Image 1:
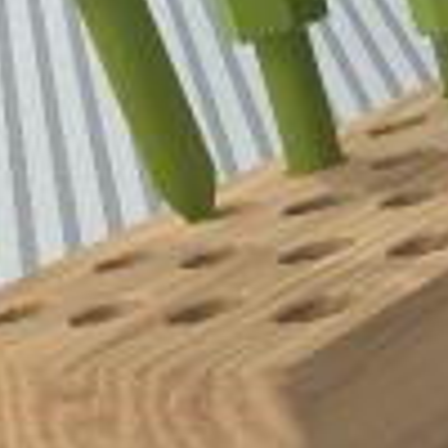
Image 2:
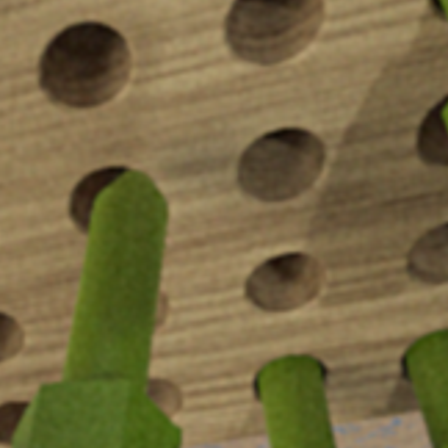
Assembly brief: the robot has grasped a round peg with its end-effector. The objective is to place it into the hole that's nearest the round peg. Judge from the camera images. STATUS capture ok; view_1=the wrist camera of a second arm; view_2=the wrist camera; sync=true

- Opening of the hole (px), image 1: (219, 253)
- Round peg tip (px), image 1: (201, 216)
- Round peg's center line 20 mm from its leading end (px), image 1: (151, 99)
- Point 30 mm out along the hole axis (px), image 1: (162, 62)
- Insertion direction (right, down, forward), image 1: [0.28, 0.95, 0.10]
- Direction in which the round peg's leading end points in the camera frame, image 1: [0.38, 0.90, 0.21]
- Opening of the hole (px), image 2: (112, 204)
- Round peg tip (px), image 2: (135, 184)
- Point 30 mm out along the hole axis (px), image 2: (121, 350)
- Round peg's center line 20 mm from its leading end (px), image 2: (119, 286)
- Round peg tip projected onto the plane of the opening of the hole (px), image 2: (133, 162)
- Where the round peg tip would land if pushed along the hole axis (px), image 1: (210, 246)

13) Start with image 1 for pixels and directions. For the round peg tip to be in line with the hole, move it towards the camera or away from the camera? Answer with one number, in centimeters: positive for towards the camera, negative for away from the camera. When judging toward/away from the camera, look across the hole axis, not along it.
+0.7

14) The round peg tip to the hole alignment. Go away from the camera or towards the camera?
Towards

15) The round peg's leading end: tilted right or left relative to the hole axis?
Right

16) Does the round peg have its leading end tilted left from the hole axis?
No

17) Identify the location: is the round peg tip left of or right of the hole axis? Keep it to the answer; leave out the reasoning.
Left

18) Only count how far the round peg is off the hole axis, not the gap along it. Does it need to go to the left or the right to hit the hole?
right

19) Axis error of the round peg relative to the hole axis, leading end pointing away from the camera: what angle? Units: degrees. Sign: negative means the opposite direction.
+6

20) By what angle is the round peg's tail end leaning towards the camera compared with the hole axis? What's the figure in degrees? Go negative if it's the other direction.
+6
